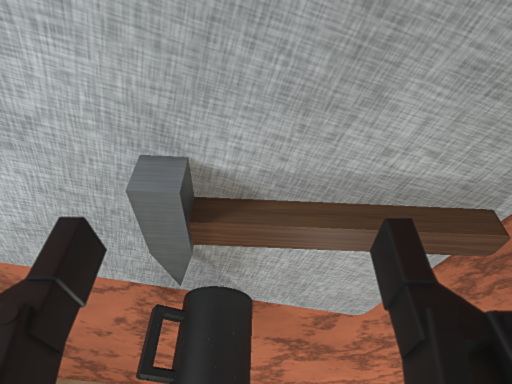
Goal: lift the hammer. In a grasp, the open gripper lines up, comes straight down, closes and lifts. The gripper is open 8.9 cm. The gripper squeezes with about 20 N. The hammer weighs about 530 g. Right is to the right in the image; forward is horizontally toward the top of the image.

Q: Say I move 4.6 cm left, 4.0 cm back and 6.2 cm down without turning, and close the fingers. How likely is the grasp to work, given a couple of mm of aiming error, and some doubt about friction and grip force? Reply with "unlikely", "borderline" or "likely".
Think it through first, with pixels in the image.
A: Open fingertips: (81, 180) and (243, 180)
Their height above the table: 1.3 cm
Way in: clear.
The fingers overlap it by 1.4 cm from their tips.
Width at the pads: 2.7 cm
Once gripped, the pads press on it head-on.
Weight: about 530 g
Center of mass: (190, 221), 4.0 cm horizontally from the middle of where it's gripped
The pads can hold that.
Answer: likely
